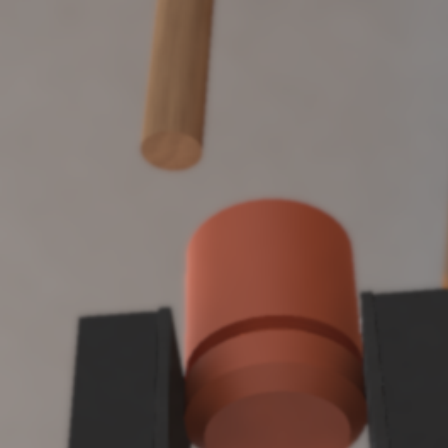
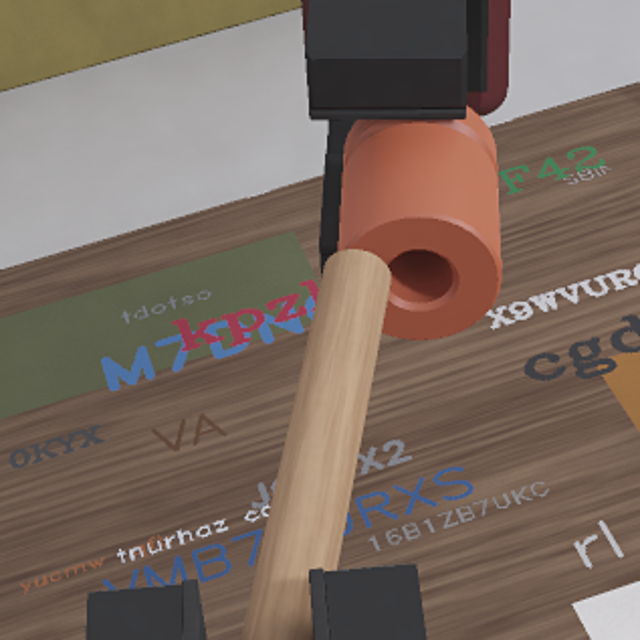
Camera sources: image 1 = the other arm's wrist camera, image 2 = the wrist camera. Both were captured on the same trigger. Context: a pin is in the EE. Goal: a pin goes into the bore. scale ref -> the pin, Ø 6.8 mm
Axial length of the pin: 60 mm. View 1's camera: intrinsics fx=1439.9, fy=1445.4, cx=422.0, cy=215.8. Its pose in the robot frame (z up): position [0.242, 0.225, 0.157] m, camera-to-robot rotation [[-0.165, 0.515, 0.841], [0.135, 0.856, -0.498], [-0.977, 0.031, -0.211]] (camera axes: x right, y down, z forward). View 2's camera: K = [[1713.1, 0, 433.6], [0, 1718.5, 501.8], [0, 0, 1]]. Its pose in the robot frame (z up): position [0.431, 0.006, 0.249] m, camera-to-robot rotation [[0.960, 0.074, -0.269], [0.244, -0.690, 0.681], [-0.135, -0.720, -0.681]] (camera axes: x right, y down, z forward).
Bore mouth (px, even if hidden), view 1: (270, 254)
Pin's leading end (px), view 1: (171, 151)
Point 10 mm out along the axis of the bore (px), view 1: (267, 190)
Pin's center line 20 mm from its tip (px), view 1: (183, 22)
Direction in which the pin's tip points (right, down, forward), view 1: [0.03, 0.79, -0.61]
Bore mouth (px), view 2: (419, 280)
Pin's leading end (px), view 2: (357, 274)
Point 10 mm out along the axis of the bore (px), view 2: (418, 342)
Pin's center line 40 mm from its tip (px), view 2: (290, 601)
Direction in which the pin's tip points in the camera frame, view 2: [0.11, -0.78, 0.62]
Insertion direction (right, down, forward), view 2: [0.00, -0.73, 0.68]
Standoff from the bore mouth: 11.1 mm
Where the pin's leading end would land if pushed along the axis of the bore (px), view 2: (360, 205)
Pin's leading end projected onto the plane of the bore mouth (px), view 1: (169, 223)

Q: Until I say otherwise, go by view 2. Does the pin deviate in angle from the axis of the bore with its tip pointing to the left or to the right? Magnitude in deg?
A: Right, 6.5°

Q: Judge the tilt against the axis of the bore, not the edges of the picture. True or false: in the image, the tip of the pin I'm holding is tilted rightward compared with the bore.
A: True

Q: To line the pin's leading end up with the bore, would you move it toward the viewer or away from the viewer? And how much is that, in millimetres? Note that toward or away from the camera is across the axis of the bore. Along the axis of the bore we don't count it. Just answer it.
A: Away, 9.8 mm

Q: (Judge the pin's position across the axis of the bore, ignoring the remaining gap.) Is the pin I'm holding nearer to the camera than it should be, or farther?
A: It's nearer than it should be.

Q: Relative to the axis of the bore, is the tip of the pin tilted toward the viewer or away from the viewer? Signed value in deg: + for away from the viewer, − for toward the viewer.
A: -4.3

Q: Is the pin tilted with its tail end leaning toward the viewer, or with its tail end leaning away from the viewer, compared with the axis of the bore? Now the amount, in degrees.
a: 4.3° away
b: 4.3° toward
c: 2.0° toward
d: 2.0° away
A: a
